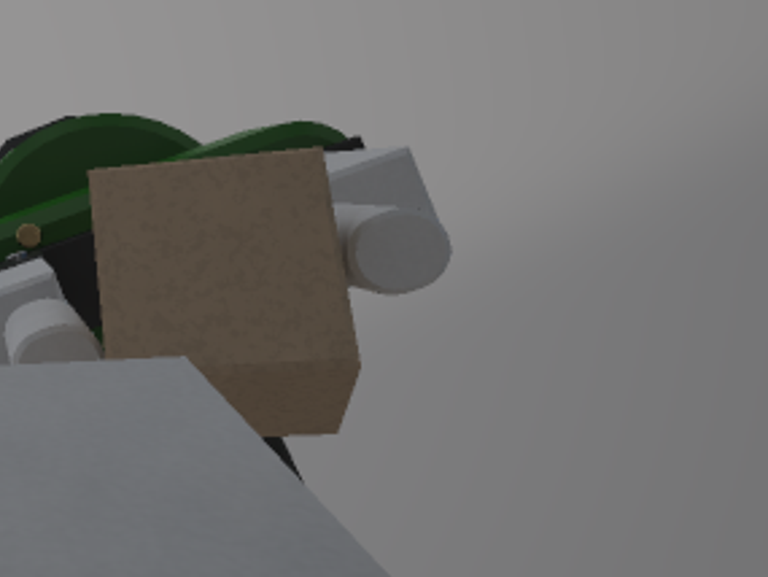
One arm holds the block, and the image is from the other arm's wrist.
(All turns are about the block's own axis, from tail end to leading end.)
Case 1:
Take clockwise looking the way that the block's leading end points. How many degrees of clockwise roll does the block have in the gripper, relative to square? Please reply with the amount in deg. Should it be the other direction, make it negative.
-16
